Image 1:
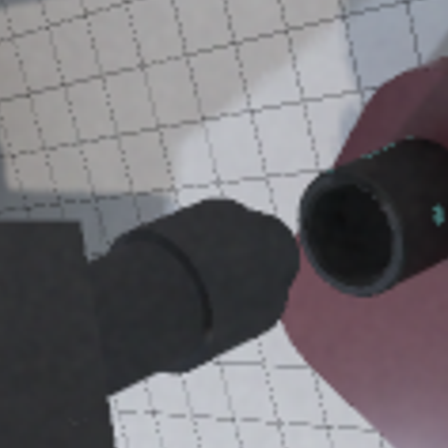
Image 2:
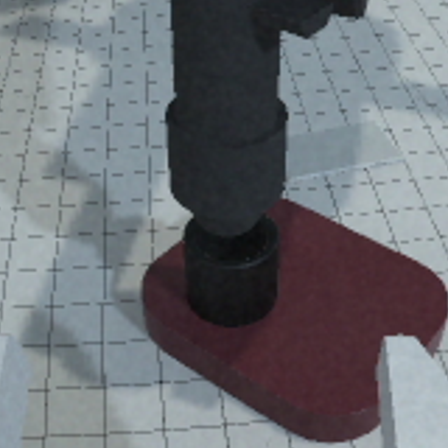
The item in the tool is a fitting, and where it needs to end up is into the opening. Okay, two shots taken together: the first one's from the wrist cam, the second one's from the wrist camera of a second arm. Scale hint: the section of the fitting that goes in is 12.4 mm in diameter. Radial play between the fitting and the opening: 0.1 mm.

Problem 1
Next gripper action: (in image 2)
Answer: Move the fitting 0.5 mm right and 5.3 mm away from the camera. Then slide it straight in.

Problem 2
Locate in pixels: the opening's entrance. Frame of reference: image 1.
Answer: (348, 235)

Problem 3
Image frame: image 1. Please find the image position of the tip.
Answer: (270, 249)

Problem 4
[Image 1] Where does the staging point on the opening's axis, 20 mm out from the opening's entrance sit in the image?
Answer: (240, 286)

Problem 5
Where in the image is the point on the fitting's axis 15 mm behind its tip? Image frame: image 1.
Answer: (186, 288)

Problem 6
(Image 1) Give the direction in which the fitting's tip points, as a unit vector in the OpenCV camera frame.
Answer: [0.77, -0.36, 0.53]

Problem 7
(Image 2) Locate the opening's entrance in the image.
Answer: (230, 233)

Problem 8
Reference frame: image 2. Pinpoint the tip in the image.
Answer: (227, 216)

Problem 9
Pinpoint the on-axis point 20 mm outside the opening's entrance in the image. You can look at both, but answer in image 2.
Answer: (230, 140)

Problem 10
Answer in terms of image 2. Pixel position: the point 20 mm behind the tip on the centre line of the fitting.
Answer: (226, 114)

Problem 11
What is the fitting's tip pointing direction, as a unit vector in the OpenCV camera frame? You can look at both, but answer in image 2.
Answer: [-0.03, 0.83, 0.55]

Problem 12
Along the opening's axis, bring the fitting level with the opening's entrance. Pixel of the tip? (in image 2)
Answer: (228, 254)

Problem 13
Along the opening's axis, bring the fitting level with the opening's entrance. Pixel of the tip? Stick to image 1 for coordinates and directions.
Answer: (314, 229)
